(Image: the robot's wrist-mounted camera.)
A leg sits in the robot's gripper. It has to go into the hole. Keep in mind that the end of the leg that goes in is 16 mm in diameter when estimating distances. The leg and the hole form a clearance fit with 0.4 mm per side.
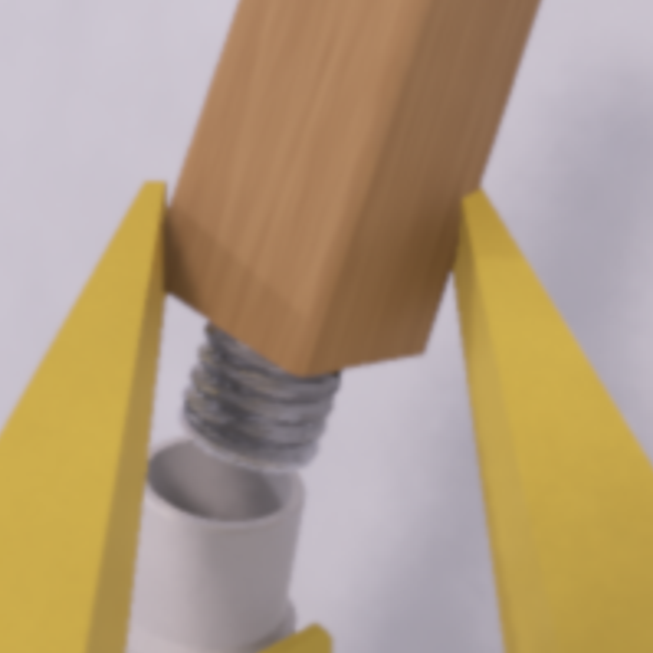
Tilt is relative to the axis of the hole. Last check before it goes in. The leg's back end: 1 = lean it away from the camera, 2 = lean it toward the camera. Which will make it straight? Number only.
2
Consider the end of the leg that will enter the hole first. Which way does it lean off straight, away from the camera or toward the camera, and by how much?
Toward the camera, 6°
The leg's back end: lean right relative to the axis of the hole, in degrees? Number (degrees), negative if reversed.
9
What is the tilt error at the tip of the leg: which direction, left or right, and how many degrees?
Left, 9°
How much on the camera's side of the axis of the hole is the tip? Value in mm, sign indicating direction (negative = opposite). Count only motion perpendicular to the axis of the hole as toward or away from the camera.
7
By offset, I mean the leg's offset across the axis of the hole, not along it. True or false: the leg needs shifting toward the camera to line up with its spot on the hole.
False
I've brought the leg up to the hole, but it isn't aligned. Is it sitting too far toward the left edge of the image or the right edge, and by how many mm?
The right edge, 2 mm
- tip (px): [245, 437]
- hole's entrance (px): [219, 478]
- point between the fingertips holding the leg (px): [311, 224]
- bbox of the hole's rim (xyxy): [145, 439, 292, 521]
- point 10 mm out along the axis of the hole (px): [231, 401]
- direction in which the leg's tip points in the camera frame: [-0.30, 0.92, 0.26]
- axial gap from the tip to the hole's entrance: 10 mm
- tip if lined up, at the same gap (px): [231, 402]
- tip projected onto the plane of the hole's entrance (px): [232, 515]
